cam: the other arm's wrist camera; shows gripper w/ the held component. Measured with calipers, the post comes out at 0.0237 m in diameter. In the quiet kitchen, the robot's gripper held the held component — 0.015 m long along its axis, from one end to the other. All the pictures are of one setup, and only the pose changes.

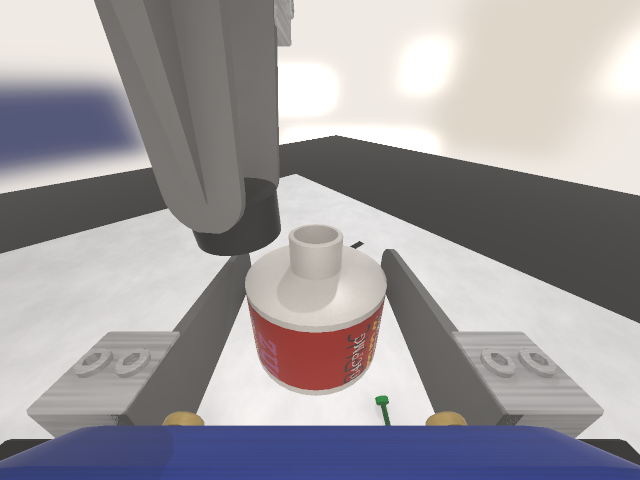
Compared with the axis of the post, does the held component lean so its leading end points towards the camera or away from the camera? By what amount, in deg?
7° away
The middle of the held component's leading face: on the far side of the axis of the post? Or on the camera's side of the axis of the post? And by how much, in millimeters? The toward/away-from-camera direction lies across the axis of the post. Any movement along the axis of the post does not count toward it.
9.2 mm to the camera's side
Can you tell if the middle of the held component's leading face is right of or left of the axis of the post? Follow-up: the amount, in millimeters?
28.9 mm left
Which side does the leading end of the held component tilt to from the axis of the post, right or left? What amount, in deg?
2° right
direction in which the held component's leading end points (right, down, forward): [0.01, 0.84, 0.55]

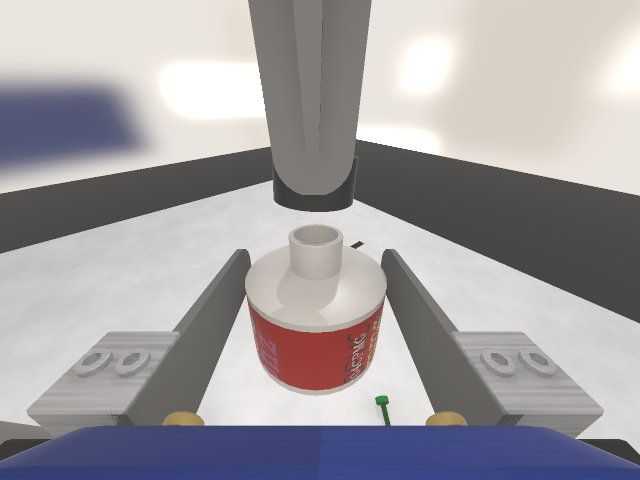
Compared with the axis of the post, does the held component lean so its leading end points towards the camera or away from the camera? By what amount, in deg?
0°
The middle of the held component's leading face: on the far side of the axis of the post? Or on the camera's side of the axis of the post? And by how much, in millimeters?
7.6 mm to the camera's side
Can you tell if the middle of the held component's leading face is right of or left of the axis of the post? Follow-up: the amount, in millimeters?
1.0 mm left
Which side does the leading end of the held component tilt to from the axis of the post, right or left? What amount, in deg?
3° left
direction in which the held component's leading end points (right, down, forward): [-0.05, 0.90, 0.44]

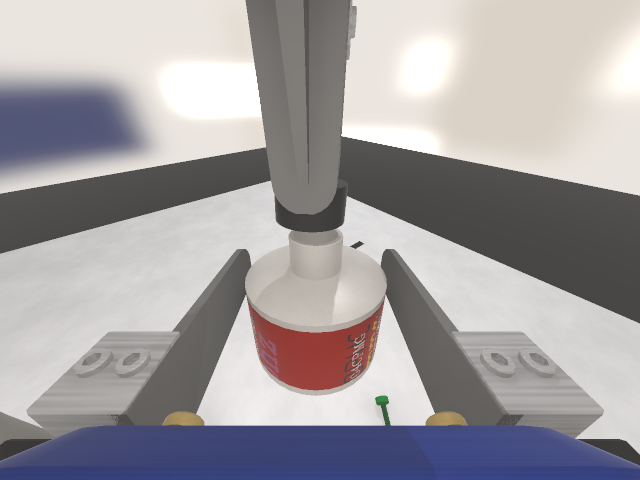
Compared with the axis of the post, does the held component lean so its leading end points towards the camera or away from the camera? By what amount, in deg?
0°
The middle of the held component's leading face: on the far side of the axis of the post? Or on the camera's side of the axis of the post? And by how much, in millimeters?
0.5 mm to the far side
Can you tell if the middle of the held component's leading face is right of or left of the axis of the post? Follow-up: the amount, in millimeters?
2.4 mm left
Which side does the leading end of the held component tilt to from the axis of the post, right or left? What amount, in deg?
2° left
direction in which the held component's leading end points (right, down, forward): [-0.04, 0.90, 0.44]

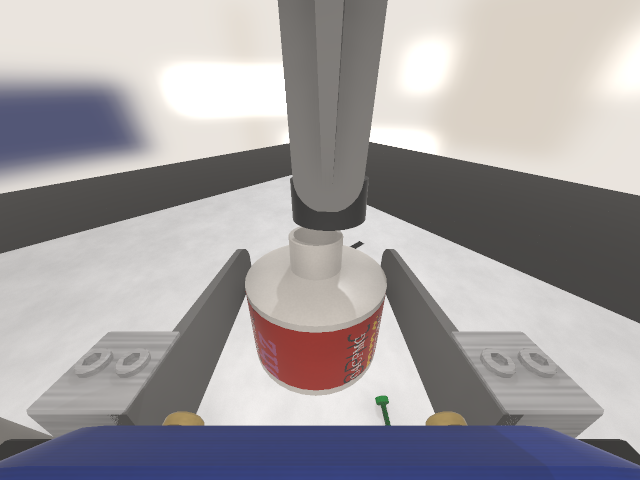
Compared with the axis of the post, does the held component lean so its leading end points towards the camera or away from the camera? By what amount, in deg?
1° towards
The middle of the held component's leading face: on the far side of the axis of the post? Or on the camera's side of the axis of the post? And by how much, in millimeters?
3.7 mm to the camera's side
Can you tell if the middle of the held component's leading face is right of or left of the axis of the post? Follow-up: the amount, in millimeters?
5.3 mm right
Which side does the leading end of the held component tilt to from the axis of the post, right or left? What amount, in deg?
1° right
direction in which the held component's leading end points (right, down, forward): [0.02, 0.91, 0.42]

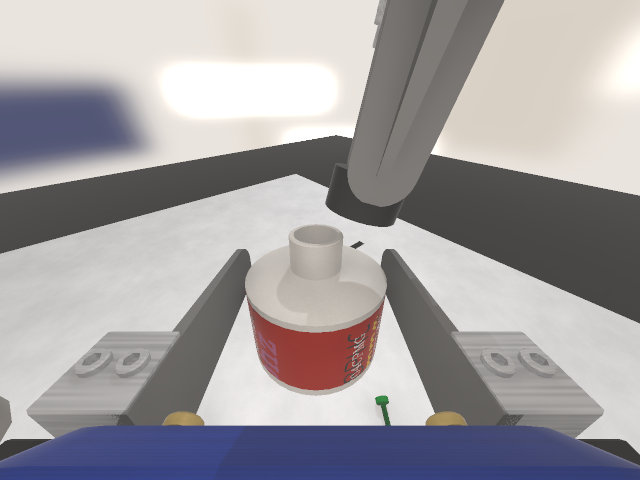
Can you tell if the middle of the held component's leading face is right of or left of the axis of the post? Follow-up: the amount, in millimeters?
17.7 mm right
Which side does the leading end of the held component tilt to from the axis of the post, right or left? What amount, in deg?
13° left
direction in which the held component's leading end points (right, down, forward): [-0.23, 0.87, 0.43]

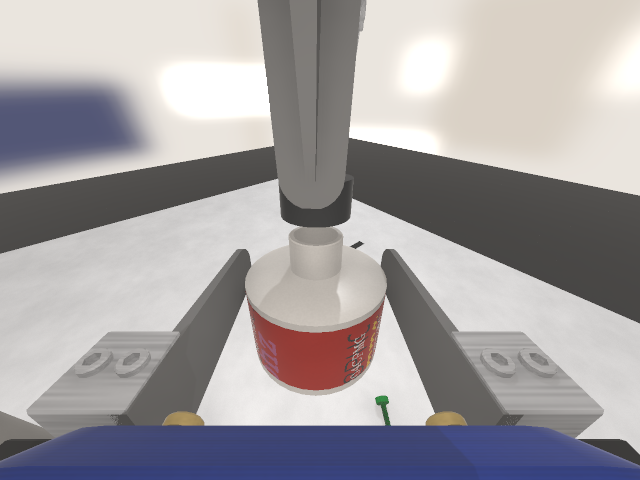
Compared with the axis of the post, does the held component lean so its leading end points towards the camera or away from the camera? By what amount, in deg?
0°
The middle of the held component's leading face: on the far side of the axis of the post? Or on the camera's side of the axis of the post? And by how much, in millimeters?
0.1 mm to the camera's side
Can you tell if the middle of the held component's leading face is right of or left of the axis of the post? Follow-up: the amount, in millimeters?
0.1 mm left
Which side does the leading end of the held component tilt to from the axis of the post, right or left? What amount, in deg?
0°
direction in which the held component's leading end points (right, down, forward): [-0.01, 0.90, 0.44]
